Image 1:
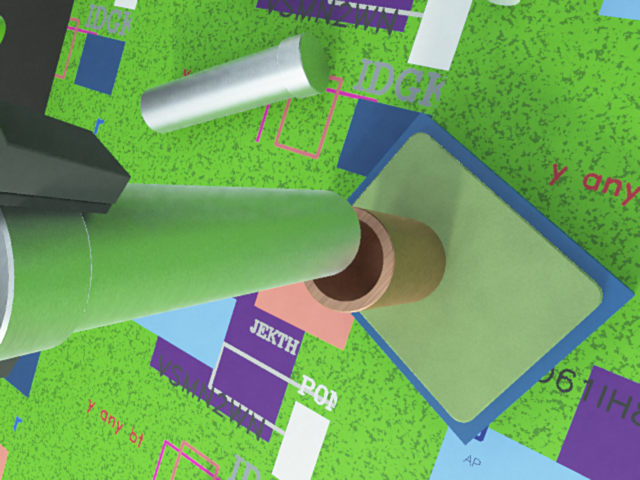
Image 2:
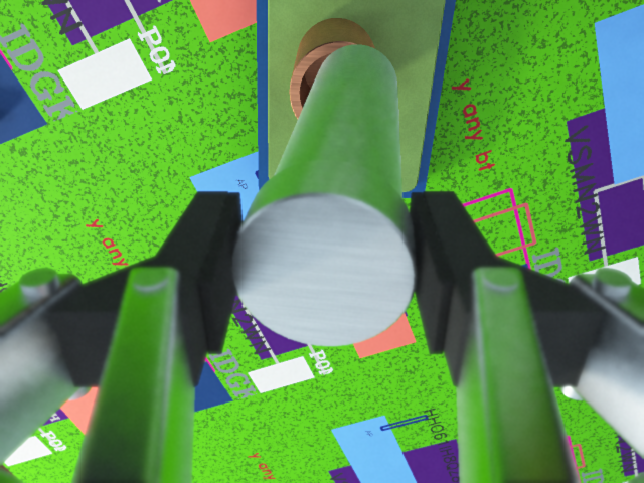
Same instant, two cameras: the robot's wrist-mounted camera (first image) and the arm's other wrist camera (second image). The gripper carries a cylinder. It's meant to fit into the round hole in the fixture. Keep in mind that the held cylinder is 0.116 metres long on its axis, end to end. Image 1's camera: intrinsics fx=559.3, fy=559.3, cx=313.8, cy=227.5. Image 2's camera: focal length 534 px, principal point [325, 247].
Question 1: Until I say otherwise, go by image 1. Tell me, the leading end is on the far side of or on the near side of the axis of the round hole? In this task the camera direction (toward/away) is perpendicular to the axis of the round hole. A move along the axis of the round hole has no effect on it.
Far side

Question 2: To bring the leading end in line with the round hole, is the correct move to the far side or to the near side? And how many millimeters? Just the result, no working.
1.4 mm to the near side

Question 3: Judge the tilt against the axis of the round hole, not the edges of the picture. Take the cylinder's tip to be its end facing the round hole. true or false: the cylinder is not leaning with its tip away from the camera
true

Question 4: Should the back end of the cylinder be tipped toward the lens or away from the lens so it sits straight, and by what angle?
Toward the lens, 1.9°
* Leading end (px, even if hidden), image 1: [325, 232]
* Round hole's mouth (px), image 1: [344, 258]
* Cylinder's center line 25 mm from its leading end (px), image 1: [282, 236]
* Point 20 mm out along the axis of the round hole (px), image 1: [316, 258]
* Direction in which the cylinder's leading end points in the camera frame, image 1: [0.52, -0.04, 0.85]
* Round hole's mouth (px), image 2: [339, 93]
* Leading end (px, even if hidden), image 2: [356, 85]
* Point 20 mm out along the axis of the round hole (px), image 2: [340, 109]
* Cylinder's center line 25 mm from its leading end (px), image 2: [352, 108]
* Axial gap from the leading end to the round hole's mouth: 12.8 mm
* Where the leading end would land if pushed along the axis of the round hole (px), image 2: [355, 77]
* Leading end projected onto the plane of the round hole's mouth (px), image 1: [342, 234]

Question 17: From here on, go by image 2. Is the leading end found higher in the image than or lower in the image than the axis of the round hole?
Higher

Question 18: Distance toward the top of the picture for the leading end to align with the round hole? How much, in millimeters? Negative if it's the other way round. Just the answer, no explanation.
-6.3

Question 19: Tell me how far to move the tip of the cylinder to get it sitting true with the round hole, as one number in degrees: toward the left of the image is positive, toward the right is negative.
5.8°

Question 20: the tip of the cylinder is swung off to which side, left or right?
right
